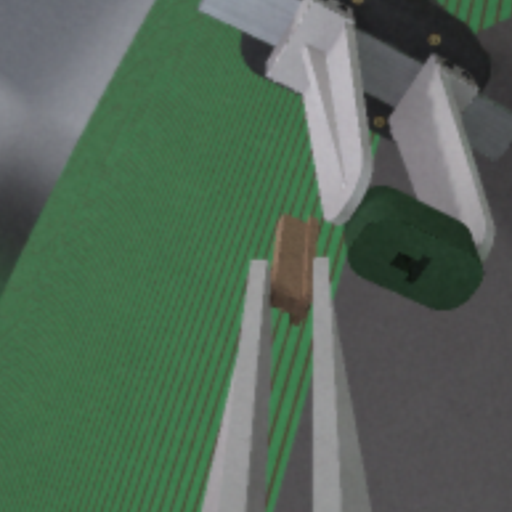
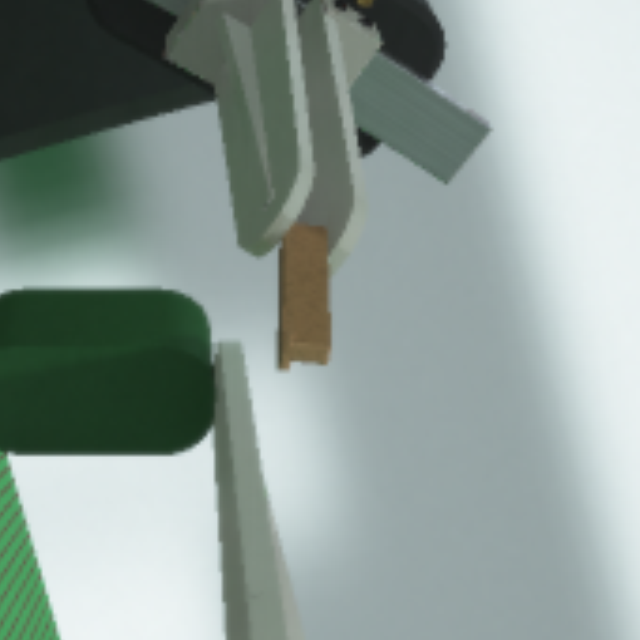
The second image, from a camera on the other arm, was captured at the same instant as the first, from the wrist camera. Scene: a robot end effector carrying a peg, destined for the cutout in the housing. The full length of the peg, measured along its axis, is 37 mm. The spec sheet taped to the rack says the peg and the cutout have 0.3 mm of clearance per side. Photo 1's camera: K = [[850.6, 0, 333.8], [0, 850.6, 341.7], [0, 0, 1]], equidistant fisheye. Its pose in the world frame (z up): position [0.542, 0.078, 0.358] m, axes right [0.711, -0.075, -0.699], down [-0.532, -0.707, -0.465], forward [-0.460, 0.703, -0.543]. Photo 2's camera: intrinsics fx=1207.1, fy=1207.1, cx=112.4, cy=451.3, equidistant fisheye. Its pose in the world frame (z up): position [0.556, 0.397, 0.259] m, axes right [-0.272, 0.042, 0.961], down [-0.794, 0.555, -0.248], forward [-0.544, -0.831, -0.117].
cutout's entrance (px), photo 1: [408, 265]
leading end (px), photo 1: [295, 224]
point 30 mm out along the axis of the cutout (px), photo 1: [426, 343]
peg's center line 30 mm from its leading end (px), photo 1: [290, 288]
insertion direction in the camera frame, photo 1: [-0.06, -0.64, 0.77]
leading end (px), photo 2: [304, 355]
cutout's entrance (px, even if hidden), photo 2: [107, 344]
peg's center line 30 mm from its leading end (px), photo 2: [304, 252]
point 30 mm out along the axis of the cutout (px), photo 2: [111, 250]
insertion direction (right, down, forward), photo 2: [-0.02, 0.61, -0.79]
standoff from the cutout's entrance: 0.9 mm
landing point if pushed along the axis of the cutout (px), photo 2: [305, 358]
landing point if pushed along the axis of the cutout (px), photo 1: [295, 222]

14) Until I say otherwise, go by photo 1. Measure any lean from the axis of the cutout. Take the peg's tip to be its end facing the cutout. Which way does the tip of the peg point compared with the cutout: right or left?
Right

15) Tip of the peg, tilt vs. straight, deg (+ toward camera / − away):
-7°

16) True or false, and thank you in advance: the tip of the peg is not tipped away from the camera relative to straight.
False

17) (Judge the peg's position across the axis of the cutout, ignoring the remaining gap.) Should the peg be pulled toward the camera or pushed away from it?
pushed

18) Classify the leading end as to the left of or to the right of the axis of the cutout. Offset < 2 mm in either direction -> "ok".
left

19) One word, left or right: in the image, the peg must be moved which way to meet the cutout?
right

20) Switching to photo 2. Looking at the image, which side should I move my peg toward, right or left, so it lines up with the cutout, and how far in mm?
Left, 29.9 mm

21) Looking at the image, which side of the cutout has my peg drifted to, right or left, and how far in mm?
Right, 29.9 mm

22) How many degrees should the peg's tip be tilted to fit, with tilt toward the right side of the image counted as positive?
6°

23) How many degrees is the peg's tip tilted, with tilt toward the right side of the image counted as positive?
-6°
